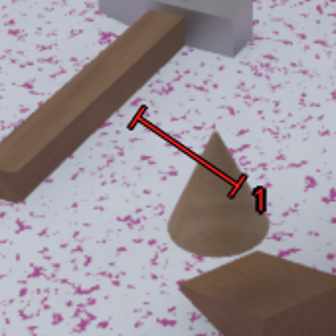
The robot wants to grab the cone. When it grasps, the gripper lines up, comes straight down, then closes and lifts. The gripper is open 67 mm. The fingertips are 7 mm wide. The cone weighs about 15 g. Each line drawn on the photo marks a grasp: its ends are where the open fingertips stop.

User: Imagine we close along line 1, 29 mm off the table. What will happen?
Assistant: It's held firmly, and lifts cleanly.
